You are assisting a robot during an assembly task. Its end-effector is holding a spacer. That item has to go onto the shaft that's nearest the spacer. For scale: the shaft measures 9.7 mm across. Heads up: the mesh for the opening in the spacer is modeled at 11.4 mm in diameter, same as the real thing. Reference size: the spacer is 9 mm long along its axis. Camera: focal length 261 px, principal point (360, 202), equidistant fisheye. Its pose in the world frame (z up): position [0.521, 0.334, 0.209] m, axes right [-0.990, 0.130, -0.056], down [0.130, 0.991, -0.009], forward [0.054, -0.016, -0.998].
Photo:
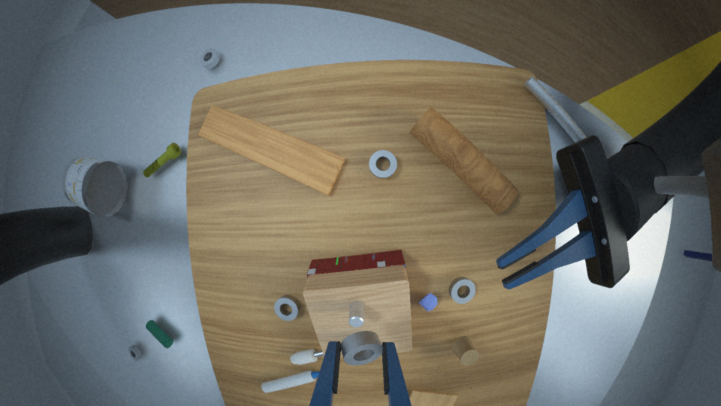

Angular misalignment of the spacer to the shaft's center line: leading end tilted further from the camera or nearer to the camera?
nearer
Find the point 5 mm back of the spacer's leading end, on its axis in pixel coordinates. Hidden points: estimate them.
(361, 349)
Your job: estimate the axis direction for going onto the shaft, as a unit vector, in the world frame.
[0.00, -0.31, -0.95]
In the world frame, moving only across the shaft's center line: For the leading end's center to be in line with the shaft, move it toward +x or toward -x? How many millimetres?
+x, 4 mm
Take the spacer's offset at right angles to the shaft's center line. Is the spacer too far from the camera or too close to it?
Too close to the camera, by 8 mm.
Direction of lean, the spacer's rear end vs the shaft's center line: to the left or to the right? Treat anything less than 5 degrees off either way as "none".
right
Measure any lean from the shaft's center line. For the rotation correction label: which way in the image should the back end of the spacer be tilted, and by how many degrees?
Left, 17°
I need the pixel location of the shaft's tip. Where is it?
(356, 322)
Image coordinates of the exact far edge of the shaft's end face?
(356, 327)
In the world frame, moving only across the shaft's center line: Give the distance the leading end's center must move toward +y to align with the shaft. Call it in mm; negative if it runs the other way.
7
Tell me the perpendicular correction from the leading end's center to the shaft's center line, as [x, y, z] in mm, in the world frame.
[3.5, 7.2, -2.4]
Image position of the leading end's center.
(359, 342)
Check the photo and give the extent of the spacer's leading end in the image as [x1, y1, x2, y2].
[340, 330, 378, 352]
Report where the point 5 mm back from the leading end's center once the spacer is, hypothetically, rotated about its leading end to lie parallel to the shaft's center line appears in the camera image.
(359, 348)
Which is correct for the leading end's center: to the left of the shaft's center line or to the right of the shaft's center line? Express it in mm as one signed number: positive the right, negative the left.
2
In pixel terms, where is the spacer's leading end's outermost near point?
(360, 331)
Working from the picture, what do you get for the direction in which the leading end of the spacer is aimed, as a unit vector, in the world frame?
[0.26, -0.47, -0.84]
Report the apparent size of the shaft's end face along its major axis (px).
13 px
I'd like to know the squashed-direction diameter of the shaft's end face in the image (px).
9 px
